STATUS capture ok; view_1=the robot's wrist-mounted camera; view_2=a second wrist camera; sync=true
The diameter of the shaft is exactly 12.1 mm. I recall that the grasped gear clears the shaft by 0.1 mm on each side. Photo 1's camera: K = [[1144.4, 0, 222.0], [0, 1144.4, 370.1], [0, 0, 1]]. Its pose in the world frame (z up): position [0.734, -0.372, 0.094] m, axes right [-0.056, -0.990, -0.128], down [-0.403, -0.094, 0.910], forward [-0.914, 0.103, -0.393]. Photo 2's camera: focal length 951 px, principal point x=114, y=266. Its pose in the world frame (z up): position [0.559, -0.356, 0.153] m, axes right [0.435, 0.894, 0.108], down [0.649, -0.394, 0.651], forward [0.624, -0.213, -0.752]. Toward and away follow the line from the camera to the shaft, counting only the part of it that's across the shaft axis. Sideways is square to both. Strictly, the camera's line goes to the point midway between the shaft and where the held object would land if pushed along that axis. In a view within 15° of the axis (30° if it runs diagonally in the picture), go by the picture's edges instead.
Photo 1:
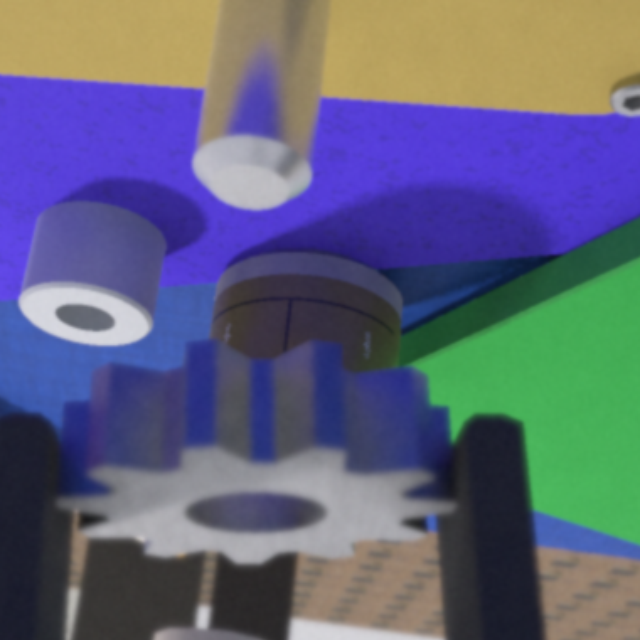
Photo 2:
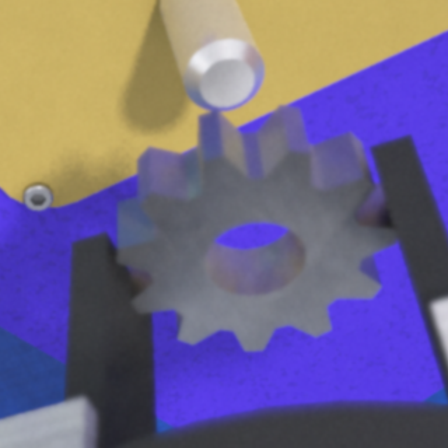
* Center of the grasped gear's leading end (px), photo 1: x=255, y=419
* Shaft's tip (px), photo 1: x=249, y=187
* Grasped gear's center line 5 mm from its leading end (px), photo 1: x=255, y=472
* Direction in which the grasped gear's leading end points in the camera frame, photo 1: [0.01, -0.91, 0.41]
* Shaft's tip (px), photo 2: x=227, y=83
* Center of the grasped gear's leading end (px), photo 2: x=248, y=214
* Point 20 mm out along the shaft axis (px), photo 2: x=257, y=160
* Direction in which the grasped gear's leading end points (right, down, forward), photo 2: [0.00, -0.70, 0.72]
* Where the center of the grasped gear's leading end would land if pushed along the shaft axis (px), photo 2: x=211, y=108
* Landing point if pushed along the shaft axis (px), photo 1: x=285, y=174
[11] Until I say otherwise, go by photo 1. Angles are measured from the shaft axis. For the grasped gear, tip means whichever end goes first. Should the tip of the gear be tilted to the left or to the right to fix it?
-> The tip should be tilted to the right.
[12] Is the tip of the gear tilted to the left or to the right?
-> The tip is tilted to the left.
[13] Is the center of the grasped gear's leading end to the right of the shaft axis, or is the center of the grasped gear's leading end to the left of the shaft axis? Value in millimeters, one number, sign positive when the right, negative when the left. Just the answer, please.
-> 3
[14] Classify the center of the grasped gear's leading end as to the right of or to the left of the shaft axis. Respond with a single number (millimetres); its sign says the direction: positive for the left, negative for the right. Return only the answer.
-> -3
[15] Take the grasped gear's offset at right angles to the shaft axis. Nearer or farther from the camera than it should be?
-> nearer
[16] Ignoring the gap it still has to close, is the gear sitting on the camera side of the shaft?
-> Yes
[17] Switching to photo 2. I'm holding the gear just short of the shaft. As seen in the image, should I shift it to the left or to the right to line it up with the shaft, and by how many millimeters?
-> To the right, 3 mm
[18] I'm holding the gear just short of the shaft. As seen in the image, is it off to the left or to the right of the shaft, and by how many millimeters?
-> To the left, 3 mm
